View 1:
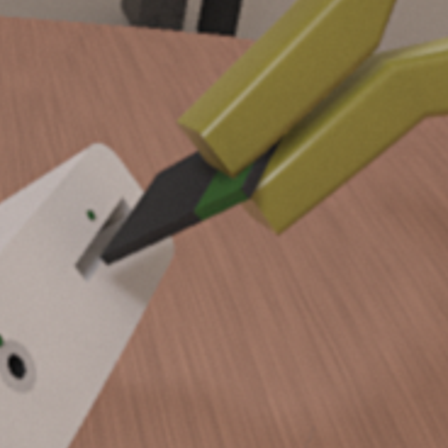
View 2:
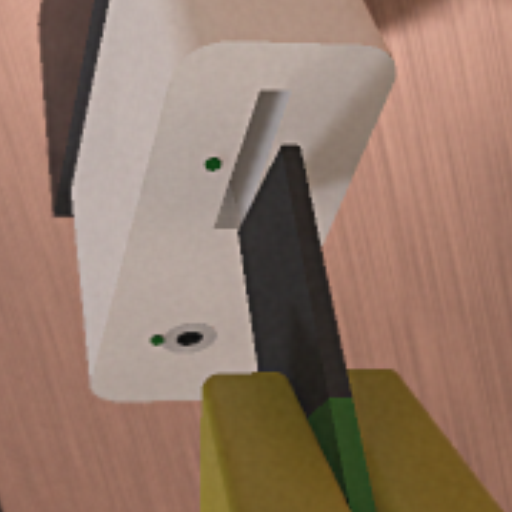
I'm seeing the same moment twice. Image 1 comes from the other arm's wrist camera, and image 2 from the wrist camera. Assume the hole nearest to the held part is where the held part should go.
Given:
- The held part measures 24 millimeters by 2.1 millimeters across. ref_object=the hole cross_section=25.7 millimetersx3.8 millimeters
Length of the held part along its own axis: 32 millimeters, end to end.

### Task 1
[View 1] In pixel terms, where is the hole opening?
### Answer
(106, 237)
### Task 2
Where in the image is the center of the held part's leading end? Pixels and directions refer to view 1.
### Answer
(132, 217)
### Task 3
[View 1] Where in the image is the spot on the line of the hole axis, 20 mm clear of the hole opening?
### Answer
(198, 186)
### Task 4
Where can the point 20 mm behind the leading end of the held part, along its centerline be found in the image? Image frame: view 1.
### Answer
(215, 174)
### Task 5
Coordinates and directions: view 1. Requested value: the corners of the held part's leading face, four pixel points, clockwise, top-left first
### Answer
(156, 173), (163, 181), (106, 266), (98, 257)
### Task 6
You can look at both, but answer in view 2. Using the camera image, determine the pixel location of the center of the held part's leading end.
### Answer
(266, 190)
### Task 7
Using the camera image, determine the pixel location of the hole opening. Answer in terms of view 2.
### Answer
(250, 163)
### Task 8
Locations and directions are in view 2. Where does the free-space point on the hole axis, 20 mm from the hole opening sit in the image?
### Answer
(301, 336)
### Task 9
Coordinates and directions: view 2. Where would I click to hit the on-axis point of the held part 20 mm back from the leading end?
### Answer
(302, 399)
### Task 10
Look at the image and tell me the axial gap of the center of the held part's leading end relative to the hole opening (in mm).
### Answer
5.2 mm
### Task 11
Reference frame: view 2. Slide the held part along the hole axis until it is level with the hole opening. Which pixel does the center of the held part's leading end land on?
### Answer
(254, 150)
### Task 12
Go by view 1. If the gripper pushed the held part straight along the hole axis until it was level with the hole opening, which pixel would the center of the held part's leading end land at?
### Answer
(110, 230)
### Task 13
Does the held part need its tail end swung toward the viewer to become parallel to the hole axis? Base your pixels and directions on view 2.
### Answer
Yes
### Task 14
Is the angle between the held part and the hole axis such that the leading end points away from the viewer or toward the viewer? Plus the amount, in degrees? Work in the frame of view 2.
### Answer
Toward, 12°
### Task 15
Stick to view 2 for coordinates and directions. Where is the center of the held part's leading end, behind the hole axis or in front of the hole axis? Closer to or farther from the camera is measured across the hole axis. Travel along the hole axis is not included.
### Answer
In front
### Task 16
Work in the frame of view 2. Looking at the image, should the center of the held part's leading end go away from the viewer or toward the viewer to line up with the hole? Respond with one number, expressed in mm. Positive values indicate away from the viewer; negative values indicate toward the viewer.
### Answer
2.2
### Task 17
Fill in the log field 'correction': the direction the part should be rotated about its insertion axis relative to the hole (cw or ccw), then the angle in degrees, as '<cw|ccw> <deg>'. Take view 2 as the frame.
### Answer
cw 4
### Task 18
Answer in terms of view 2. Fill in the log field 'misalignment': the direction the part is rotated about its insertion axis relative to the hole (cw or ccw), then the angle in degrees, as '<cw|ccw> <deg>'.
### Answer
ccw 4
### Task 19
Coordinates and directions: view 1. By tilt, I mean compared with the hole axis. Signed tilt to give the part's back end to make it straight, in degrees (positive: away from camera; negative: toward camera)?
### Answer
+14°
